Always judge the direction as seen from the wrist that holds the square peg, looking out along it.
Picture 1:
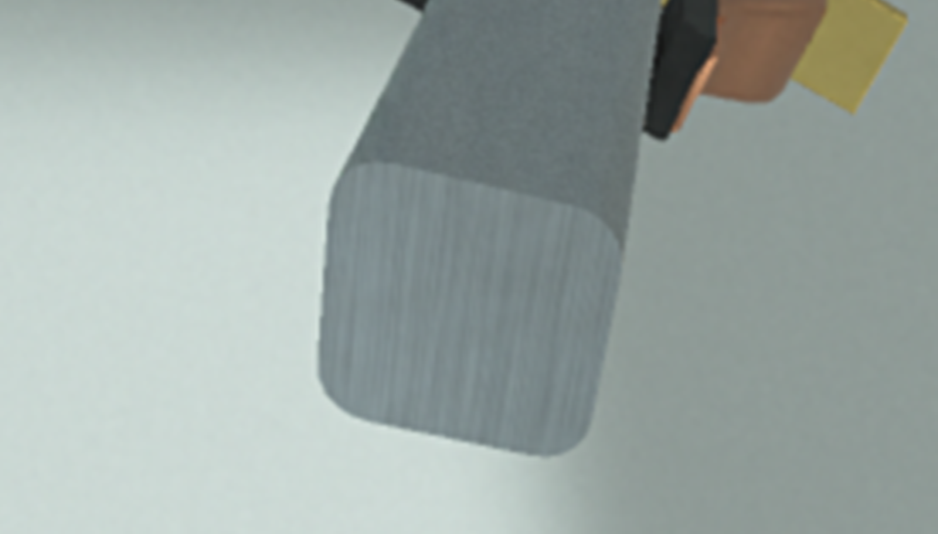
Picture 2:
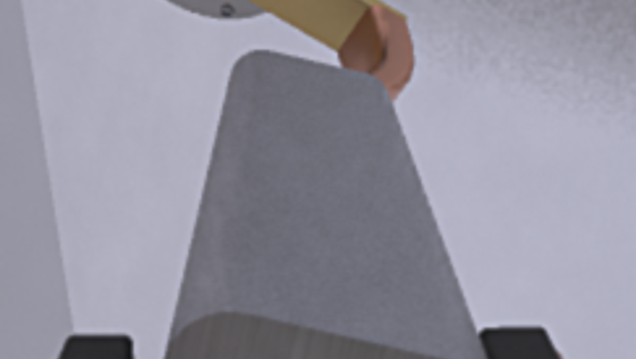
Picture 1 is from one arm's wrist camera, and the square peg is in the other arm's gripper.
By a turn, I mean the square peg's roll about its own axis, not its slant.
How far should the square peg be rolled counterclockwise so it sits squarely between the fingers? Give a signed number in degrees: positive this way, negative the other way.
15.1
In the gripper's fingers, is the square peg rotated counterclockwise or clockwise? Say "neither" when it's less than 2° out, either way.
clockwise
